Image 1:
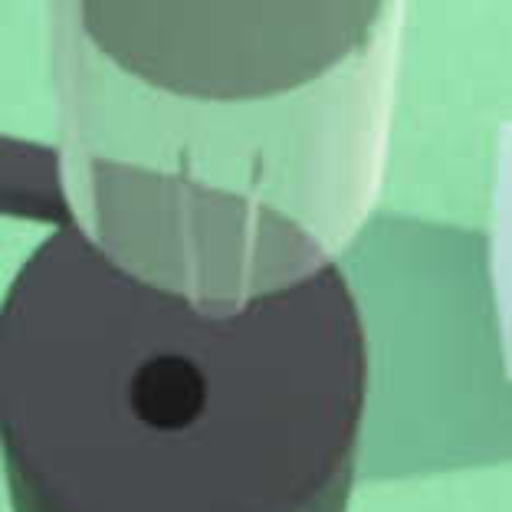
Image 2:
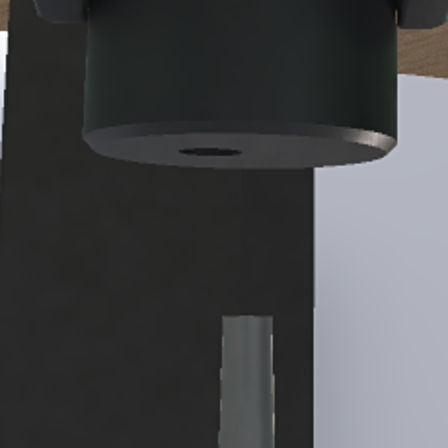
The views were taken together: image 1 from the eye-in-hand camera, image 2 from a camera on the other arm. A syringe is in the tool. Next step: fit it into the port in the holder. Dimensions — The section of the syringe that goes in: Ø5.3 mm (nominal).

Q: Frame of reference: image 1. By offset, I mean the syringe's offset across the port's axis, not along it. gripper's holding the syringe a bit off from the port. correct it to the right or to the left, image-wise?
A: to the left
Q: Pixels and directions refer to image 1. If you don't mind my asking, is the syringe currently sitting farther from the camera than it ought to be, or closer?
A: farther
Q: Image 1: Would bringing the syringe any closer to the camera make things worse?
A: No
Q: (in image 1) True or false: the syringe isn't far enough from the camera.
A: False
